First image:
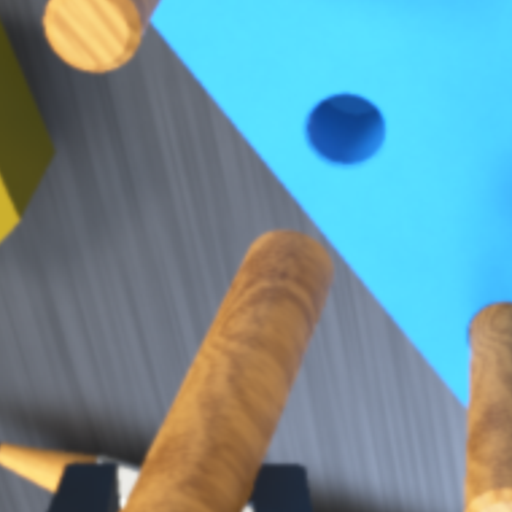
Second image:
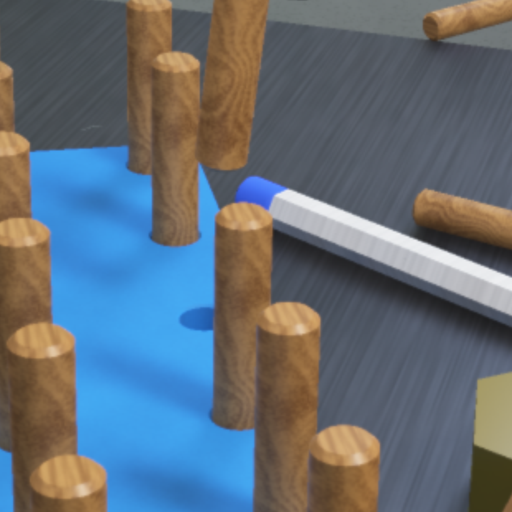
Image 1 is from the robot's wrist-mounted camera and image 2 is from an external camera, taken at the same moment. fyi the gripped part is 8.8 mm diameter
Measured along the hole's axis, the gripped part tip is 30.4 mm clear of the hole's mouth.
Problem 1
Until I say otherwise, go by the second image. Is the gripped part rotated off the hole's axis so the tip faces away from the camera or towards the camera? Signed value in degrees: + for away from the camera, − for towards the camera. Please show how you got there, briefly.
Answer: Tip at (220, 163)
20 mm back along its center line: (234, 55)
If it were straight, that would be at (221, 52)
The difference has a component of 2.0 px towards the camera
At about 2.14 px/mm, that's 2.0 / 2.14 = 0.9 mm
Its back end leans asin(0.9 / 20) = 3° that way, so its tip points away from the camera
Answer: +3
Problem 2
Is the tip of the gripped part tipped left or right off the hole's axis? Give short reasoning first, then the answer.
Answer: Tip at (220, 163)
20 mm back along its center line: (234, 55)
If it were straight, that would be at (221, 52)
The difference has a component of 12.8 px right
At about 6.15 px/mm, that's 12.8 / 6.15 = 2.1 mm
Its back end leans asin(2.1 / 20) = 6° that way, so its tip points left
Answer: Left
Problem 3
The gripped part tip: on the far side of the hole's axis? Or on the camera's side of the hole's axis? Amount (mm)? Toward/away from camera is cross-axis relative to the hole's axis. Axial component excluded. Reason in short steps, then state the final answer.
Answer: The second image: tip at (220, 163), hole at (205, 317)
The first image: tip at (292, 264), hole at (346, 130)
Let g be the gap along the axis, d the offset away from the second image's camera, and s the offset to the right in the second image
s ≈ 2.3 mm
In the second image it looks 25.9 mm out along the axis: 0.88 g + 0.48 d = 25.9
In the first image it looks -2.8 mm across the axis (right is positive): 0.58 d - 0.82 s = -2.8
Solving: g = 30.3 mm, d = -1.6 mm
Answer: Camera's side, 1.6 mm
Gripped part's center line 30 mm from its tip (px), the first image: (210, 450)
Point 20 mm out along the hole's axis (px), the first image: (330, 216)
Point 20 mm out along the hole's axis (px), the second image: (205, 214)
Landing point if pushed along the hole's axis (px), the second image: (218, 321)
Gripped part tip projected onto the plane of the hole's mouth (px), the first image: (322, 126)
